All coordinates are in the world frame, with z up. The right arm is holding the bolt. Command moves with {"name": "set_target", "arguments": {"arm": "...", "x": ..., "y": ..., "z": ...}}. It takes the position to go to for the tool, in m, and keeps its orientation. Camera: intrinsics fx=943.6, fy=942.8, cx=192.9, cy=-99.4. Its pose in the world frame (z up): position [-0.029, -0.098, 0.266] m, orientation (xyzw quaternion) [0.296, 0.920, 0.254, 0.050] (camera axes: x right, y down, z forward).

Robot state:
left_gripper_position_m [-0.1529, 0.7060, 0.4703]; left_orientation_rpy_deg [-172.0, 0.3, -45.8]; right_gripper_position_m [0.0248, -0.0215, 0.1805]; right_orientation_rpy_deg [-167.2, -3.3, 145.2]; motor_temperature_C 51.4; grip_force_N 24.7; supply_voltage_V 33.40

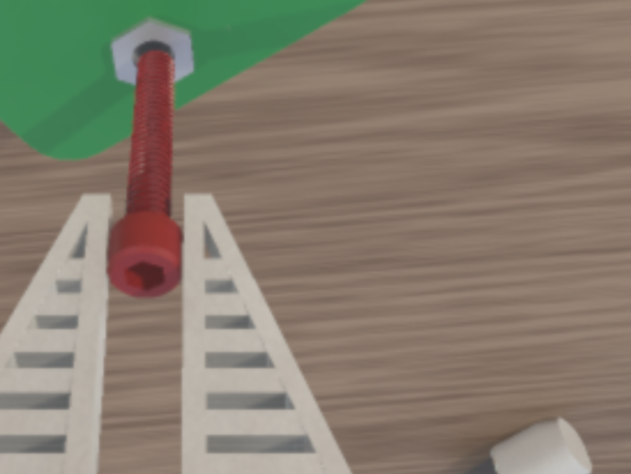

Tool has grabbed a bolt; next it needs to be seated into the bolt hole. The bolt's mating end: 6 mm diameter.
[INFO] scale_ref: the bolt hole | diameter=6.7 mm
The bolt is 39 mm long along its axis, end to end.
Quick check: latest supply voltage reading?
33.40 V
